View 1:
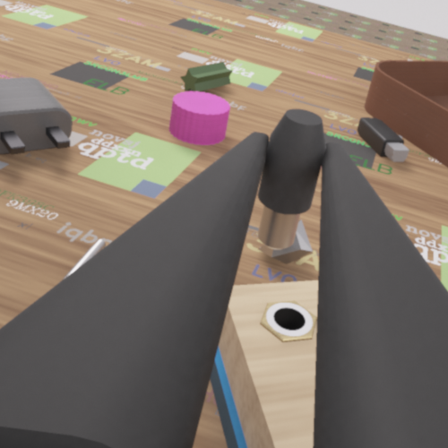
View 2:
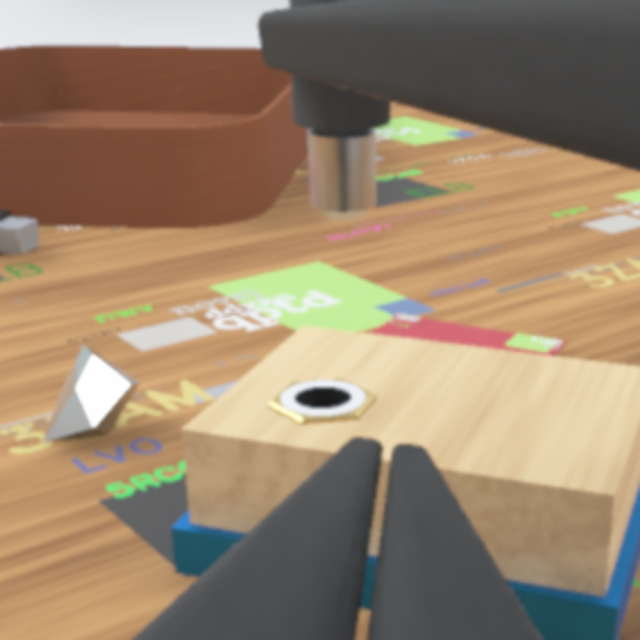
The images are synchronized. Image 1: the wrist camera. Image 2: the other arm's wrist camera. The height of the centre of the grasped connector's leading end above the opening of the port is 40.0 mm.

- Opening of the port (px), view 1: (289, 318)
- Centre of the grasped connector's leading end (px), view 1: (274, 241)
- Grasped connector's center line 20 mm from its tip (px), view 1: (289, 179)
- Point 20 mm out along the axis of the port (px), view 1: (302, 270)
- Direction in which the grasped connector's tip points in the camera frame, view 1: [-0.22, 0.89, 0.40]
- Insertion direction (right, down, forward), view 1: [-0.22, 0.89, 0.39]
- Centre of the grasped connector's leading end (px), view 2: (342, 213)
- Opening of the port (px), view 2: (322, 397)
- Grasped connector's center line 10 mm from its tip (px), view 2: (342, 148)
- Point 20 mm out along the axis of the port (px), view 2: (319, 294)
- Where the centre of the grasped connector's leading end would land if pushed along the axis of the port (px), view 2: (347, 444)
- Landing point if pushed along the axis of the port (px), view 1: (249, 349)
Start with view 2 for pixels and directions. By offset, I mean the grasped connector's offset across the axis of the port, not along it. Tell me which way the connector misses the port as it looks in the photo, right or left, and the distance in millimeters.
Right, 4.2 millimeters
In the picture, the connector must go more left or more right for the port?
More left
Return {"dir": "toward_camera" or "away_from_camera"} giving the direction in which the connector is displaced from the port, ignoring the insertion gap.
{"dir": "toward_camera"}
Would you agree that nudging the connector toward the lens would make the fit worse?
Yes
